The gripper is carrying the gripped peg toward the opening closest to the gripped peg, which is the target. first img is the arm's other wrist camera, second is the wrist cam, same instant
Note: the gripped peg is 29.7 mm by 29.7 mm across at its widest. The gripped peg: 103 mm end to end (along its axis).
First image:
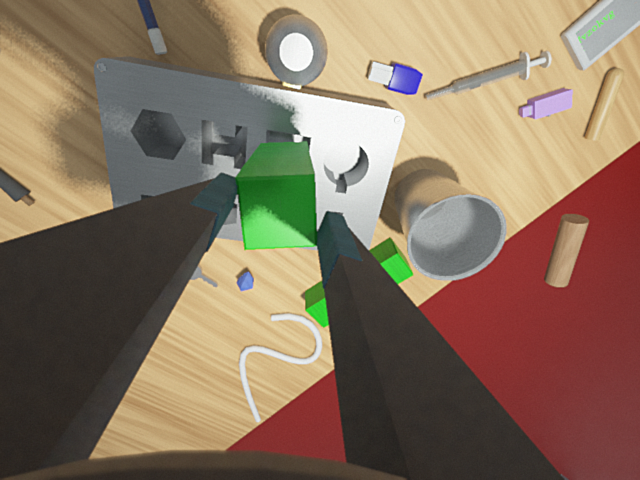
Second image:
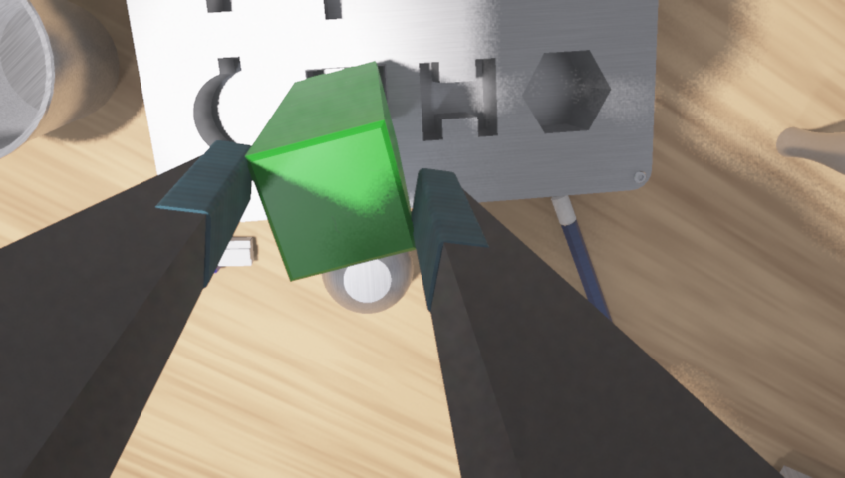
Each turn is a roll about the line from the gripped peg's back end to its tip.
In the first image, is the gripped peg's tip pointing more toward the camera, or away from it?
Away

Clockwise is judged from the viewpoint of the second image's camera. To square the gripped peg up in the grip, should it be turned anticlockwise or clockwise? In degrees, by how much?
23° clockwise

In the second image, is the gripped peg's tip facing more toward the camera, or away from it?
Away
